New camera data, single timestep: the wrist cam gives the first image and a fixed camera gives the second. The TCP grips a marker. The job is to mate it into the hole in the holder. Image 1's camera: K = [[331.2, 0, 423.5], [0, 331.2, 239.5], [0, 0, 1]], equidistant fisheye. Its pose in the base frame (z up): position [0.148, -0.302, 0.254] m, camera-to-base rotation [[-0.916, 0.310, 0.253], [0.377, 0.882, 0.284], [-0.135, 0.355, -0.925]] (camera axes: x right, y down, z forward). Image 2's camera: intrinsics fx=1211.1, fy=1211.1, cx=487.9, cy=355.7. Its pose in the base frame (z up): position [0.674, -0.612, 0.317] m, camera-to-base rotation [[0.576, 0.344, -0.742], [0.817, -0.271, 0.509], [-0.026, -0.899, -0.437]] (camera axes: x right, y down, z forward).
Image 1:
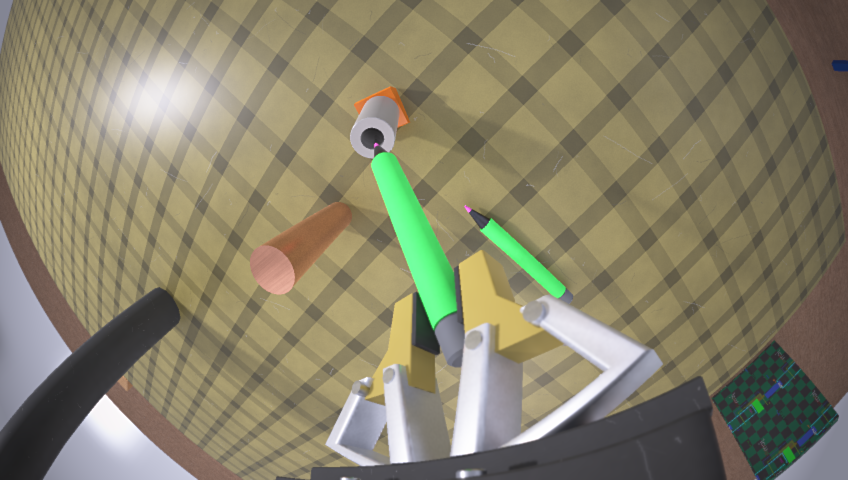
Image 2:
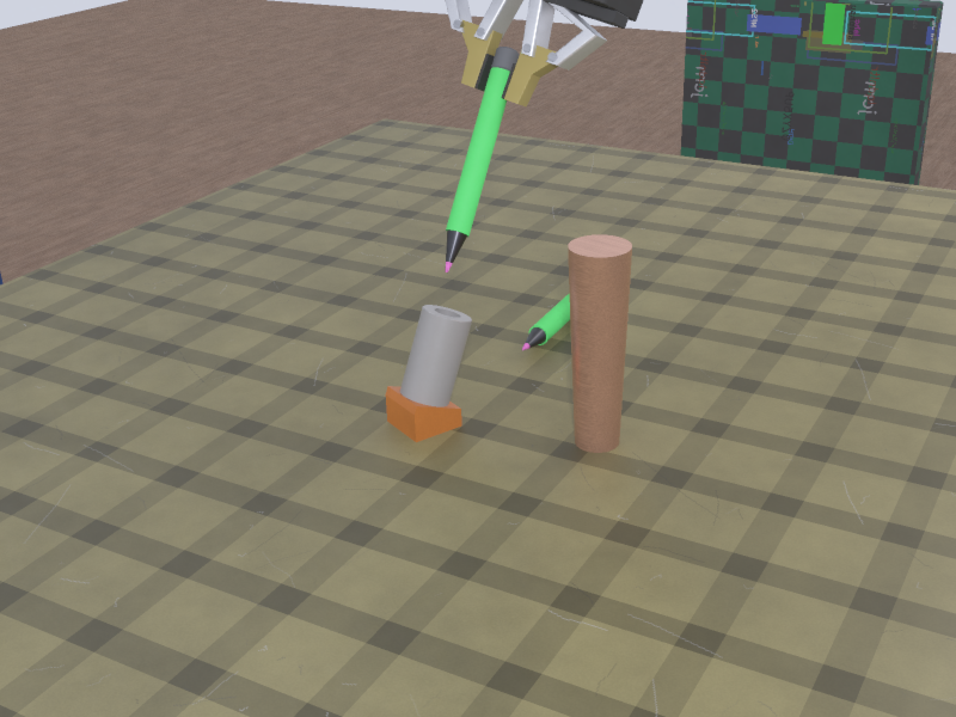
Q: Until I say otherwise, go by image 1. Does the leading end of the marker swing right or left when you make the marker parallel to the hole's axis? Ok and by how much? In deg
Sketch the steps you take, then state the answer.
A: Leading end at (375, 144)
50 mm back along its center line: (400, 201)
If it were straight, that would be at (361, 196)
The difference has a component of 39.9 px right
At about 2.57 px/mm, that's 39.9 / 2.57 = 15.5 mm
Its tail end leans asin(15.5 / 50) = 18° that way, so its leading end points left
Answer: Right, 18°
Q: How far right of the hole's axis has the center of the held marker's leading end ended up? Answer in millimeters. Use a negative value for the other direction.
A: +2.7
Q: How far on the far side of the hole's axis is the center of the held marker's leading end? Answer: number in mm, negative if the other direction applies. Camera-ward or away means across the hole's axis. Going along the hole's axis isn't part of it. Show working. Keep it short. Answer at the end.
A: Image 1: leading end at (375, 144), hole at (372, 138)
Image 2: leading end at (446, 272), hole at (447, 312)
Let g be the gap along the axis, d the offset away from image 1's camera, and s the offset to the right in image 1
s ≈ 2.7 mm
In image 1 it looks 2.0 mm out along the axis: 0.41 g + 0.91 d - 0.02 s = 2.0
In image 2 it looks 19.5 mm out along the axis: 0.98 g - 0.02 d + 0.2 s = 19.5
Solving: g = 19.2 mm, d = -6.4 mm
Answer: -6.4
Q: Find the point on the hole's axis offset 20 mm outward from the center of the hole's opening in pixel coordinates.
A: (367, 153)
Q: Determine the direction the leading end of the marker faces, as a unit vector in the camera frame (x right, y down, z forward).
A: [-0.31, -0.67, 0.67]
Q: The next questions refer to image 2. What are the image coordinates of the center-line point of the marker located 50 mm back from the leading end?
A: (472, 178)
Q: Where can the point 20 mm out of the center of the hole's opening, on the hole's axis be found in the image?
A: (458, 275)
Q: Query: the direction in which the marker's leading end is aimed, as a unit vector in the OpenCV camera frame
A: [-0.26, 0.96, -0.09]
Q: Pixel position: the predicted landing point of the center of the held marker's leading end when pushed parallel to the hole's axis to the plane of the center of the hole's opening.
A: (436, 308)
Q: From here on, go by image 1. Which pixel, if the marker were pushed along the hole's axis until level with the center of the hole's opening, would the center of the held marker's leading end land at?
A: (379, 130)
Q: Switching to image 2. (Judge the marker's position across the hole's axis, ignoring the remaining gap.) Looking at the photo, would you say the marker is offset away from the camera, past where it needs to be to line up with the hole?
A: Yes
